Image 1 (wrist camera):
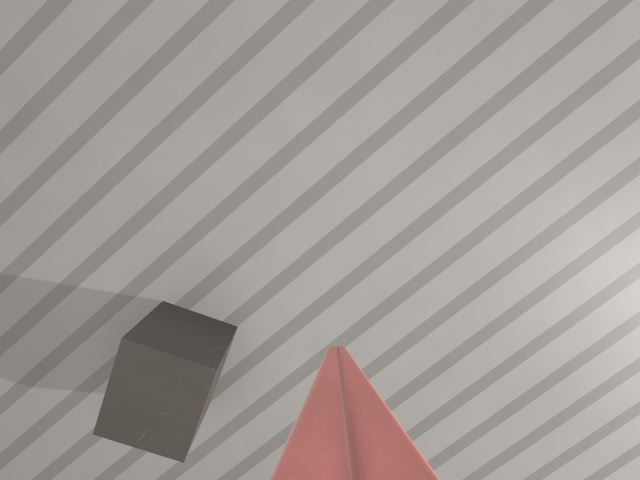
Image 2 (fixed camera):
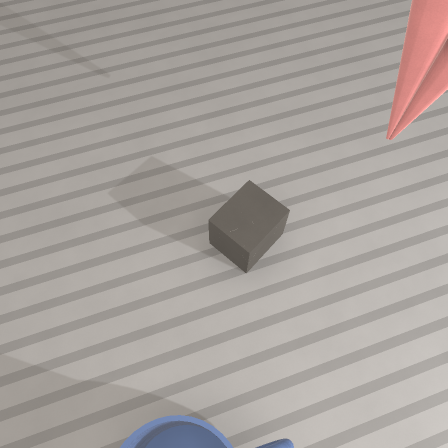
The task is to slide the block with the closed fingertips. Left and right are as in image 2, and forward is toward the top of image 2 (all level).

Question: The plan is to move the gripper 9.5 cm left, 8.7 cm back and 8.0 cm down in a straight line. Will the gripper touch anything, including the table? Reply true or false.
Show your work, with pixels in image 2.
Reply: Path of the gripper's tip: (389, 137) to (252, 289)
Height above the table: 11.3 cm to 3.4 cm
Nothing is in the way.
Answer: false
